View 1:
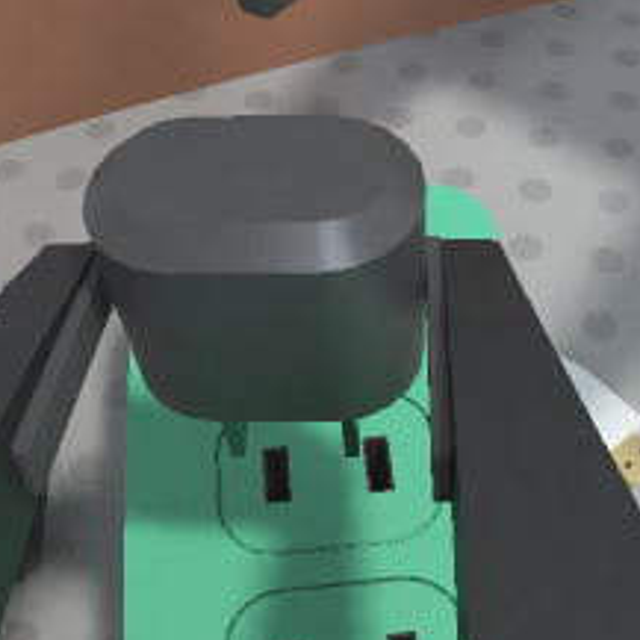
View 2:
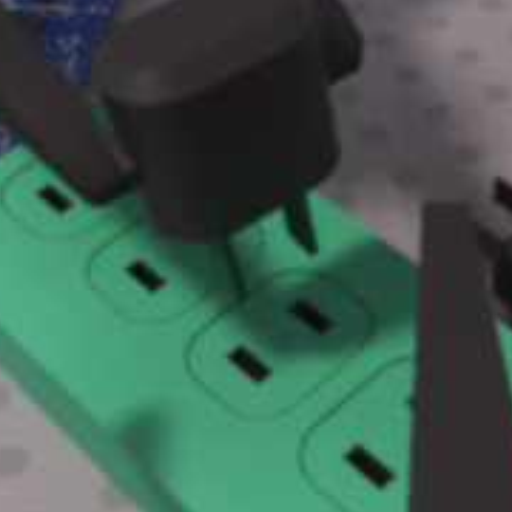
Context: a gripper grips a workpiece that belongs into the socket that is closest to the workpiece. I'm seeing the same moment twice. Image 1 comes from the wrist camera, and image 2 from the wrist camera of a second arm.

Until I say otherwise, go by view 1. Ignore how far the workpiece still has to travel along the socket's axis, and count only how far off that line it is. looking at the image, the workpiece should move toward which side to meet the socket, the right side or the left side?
the right side

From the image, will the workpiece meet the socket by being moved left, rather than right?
No

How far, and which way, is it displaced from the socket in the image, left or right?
2.9 mm left

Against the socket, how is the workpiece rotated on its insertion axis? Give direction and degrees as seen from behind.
Clockwise 7.0°

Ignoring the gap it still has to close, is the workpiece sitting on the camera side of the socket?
Yes

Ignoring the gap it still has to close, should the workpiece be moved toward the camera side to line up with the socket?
No

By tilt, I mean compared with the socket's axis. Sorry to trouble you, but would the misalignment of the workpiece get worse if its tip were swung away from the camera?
Yes

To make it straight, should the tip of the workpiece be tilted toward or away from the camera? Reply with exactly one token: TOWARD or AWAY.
TOWARD
